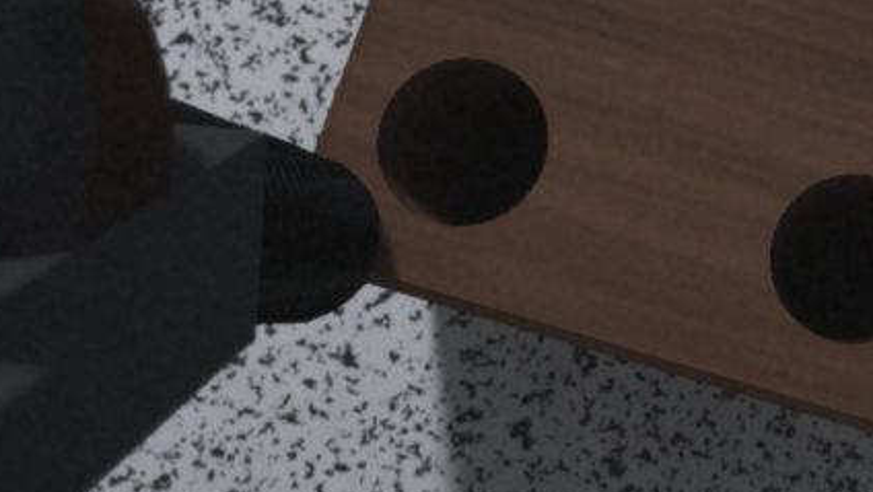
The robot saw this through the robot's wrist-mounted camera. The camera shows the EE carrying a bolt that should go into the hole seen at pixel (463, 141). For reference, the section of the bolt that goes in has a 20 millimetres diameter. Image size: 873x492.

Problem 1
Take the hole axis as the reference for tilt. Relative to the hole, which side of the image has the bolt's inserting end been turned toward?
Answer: Left
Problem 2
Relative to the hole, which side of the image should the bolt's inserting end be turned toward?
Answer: Right
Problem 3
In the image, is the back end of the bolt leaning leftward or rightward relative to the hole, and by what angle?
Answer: Rightward, 2°
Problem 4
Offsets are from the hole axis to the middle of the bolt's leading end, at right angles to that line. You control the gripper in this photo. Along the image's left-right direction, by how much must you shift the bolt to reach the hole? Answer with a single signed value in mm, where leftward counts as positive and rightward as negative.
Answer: -17.6 mm
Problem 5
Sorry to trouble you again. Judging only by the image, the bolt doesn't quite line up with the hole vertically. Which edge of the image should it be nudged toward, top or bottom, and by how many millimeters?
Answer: Top, 11.7 mm
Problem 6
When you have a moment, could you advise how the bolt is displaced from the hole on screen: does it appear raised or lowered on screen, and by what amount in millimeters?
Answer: Lowered, 11.7 mm
